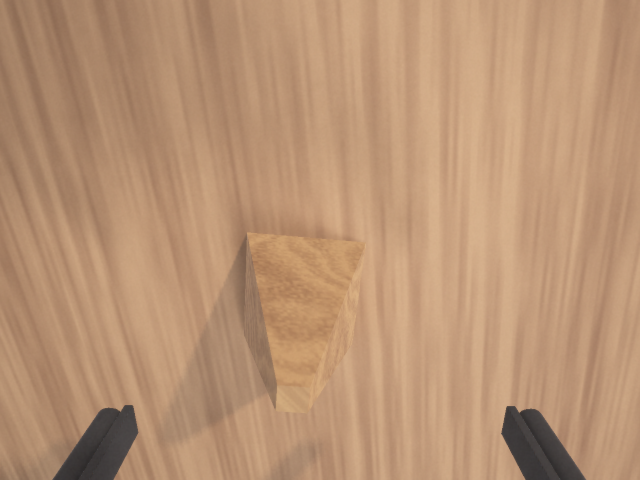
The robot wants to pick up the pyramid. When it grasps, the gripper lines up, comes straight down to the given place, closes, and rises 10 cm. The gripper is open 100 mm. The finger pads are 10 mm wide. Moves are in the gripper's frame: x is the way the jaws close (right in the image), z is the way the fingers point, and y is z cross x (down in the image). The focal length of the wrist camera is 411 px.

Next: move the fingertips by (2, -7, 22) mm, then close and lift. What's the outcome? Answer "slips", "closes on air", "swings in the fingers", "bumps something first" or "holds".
holds

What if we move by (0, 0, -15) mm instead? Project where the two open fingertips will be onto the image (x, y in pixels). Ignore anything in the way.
(111, 464) and (528, 465)

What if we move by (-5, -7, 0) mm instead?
(112, 397) and (487, 398)
